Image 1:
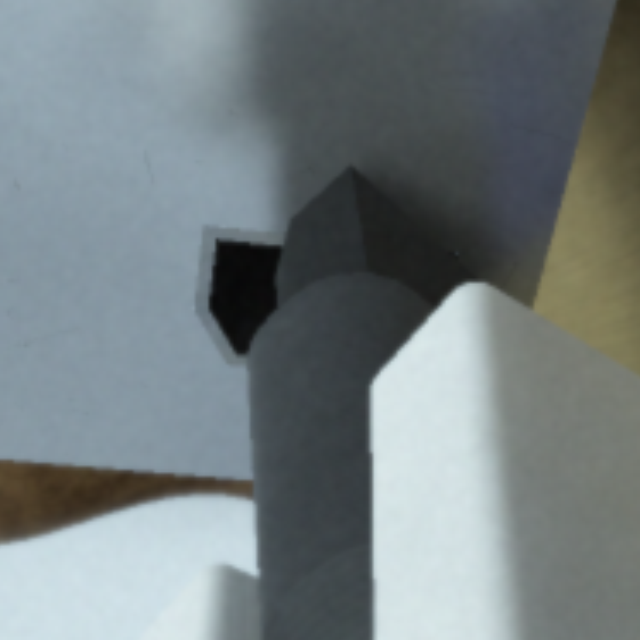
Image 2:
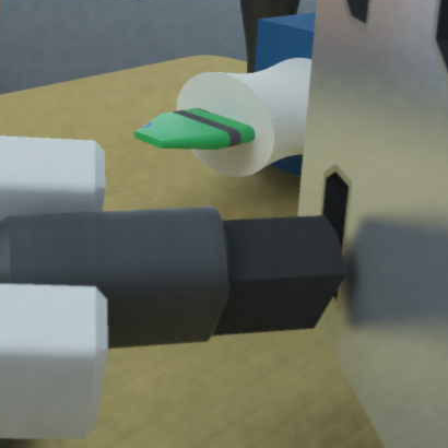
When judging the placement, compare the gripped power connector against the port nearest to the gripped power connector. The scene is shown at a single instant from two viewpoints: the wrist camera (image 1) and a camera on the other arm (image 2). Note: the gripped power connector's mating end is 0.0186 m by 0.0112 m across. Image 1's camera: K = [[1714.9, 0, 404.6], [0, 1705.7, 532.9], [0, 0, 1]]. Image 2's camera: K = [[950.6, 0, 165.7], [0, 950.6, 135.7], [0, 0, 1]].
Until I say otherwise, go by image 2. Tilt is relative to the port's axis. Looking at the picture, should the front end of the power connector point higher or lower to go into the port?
lower
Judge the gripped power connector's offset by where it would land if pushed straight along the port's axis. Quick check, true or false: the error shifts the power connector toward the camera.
True
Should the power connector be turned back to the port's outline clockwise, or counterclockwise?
counterclockwise
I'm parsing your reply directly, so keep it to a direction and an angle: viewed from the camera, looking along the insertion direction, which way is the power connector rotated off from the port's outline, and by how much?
clockwise 37°
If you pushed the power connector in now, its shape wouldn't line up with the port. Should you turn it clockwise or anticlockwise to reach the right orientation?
Turn it anticlockwise.
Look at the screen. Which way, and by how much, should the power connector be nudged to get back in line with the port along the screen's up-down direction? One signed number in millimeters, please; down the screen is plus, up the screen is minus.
-6 mm
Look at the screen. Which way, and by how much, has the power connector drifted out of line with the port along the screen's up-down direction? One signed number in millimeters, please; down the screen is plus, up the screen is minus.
+6 mm
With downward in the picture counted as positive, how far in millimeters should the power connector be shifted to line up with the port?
-6 mm
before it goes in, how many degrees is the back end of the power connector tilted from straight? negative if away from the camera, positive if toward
+3°
